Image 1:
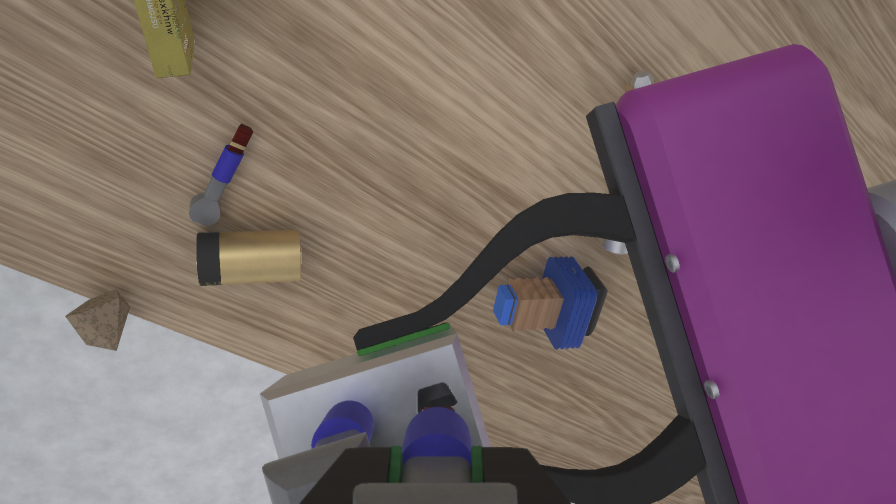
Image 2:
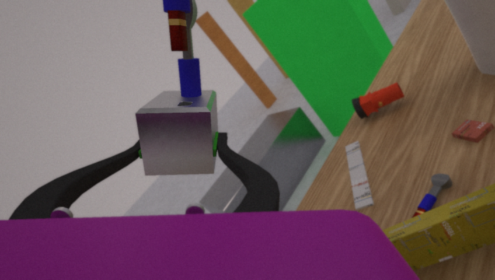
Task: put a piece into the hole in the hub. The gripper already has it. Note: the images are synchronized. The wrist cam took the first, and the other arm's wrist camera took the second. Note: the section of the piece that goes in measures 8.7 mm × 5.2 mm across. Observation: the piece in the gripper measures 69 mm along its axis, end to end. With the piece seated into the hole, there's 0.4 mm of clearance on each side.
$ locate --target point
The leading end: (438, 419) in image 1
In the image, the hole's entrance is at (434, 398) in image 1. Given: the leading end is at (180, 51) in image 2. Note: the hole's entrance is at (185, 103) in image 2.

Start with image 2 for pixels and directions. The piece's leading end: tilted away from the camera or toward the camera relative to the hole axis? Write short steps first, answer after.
If it were straight, the piece would be seen about 88° from end-on
It's seen about 91° from end-on
Its rear end leans 91 - 88 = 3° away from the camera, so its leading end points toward the camera
Answer: toward
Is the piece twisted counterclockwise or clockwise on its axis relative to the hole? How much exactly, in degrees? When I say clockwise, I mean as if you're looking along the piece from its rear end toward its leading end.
clockwise, 17 degrees
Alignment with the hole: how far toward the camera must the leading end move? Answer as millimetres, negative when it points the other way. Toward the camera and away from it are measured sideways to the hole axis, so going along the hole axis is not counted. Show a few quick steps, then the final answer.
Leading end at (180, 51), hole at (185, 103)
Gap along the axis ≈ 24.3 mm
Pushed straight in, it lands at (185, 103)
Its miss has a component of 0.0 px away from the camera
Scale that way ≈ 0.45 px/mm
Offset = 0.0 / 0.45 = 0.0 mm
Answer: 0.0
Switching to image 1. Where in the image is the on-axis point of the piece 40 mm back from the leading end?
(436, 481)
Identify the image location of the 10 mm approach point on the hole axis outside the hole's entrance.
(436, 406)
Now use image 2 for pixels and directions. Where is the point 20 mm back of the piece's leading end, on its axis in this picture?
(176, 2)
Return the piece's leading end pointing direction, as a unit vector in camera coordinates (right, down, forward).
[0.02, 0.95, 0.31]
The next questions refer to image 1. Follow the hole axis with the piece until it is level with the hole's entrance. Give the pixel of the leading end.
(434, 398)
